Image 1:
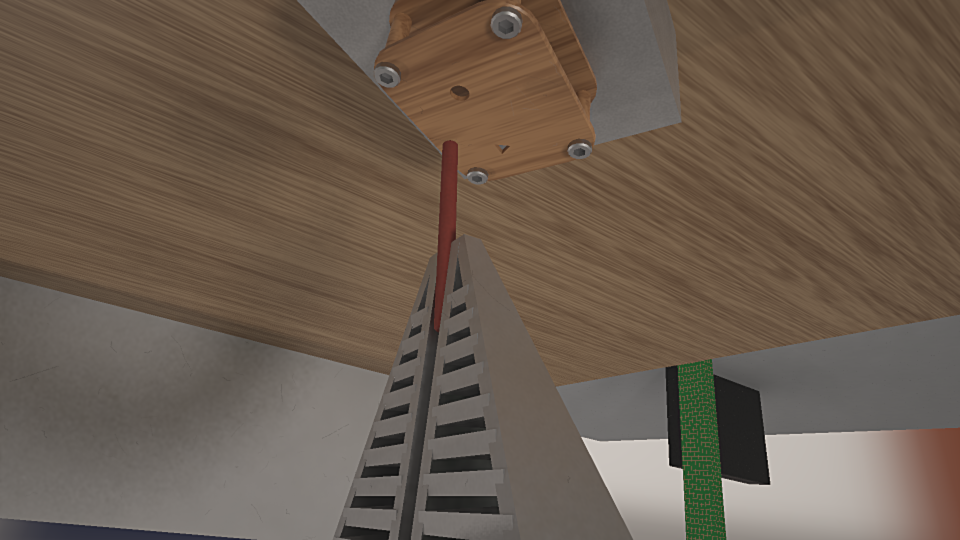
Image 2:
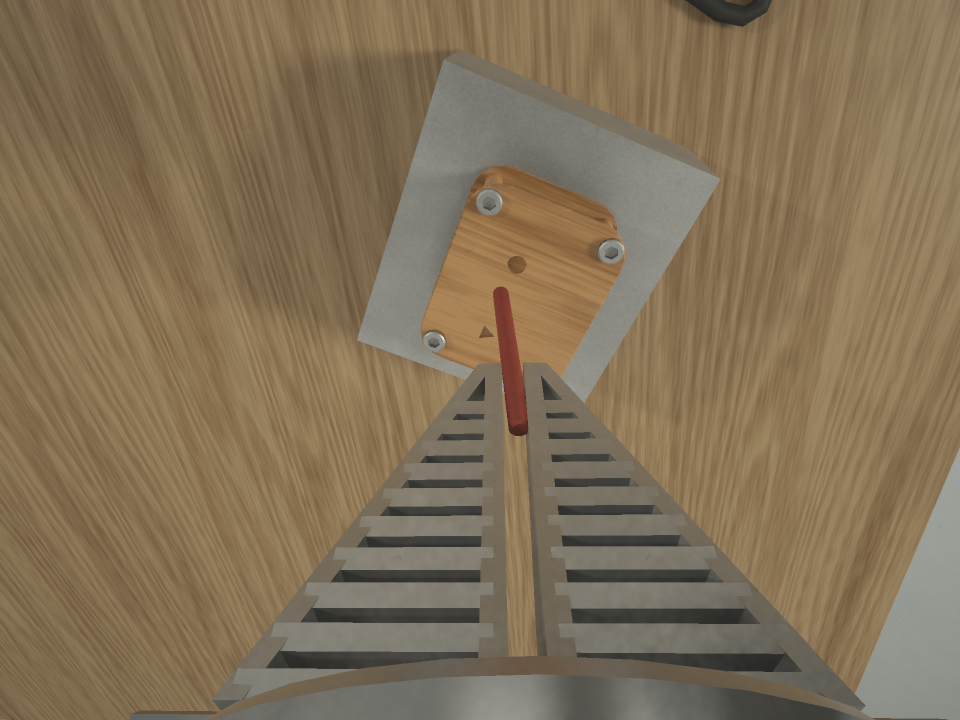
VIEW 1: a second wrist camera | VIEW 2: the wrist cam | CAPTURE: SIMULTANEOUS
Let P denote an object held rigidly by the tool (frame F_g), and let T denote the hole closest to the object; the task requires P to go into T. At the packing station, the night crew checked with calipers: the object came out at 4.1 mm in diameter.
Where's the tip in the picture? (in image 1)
[450, 144]
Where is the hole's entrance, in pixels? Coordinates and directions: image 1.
[459, 93]
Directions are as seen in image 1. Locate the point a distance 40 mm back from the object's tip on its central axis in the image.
[445, 282]
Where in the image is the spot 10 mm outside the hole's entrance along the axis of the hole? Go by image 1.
[454, 122]
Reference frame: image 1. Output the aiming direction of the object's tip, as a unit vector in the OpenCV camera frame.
[0.00, -0.88, 0.48]
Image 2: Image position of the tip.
[500, 292]
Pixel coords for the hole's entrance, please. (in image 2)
[516, 264]
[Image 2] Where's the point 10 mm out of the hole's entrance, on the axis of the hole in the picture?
[515, 279]
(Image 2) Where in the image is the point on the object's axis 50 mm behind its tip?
[519, 425]
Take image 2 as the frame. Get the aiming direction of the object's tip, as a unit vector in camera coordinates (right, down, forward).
[-0.03, -0.58, 0.82]
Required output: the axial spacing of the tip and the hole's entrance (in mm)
14 mm
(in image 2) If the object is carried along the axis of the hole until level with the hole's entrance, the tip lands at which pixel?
[503, 271]
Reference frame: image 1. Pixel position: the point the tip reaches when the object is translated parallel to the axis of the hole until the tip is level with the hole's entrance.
[458, 104]
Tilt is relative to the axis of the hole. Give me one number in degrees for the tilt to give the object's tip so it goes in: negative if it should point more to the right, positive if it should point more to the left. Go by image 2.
-7°
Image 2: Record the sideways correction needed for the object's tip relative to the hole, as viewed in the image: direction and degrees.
Right, 7°
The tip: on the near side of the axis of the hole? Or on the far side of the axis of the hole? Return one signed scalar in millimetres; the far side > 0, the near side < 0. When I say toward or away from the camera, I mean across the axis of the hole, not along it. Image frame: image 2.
+2
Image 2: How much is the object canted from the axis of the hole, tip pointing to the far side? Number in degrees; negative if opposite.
-3
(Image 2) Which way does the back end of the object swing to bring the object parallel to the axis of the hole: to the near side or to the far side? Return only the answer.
near side
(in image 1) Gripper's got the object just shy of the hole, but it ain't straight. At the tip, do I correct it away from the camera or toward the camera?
Toward
